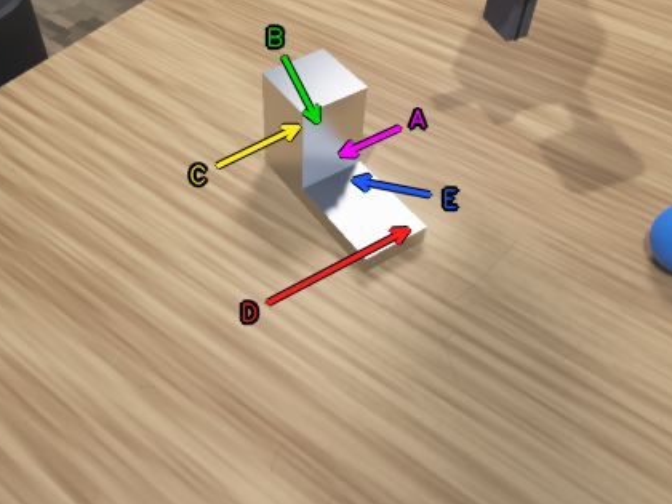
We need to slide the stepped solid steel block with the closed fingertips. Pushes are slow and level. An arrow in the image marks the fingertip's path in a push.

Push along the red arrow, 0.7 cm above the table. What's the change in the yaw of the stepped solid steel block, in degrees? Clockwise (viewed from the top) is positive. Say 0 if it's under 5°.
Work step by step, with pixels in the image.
The push goes from [269, 302] to [406, 230].
In the image, it goes mostly right.
The center of mass is at [322, 145]. Projected to the push's height, it's at [321, 170].
The push's line passes below the center of mass.
Pushing right, below the center of mass, turns it counterclockwise.
Answer: -32
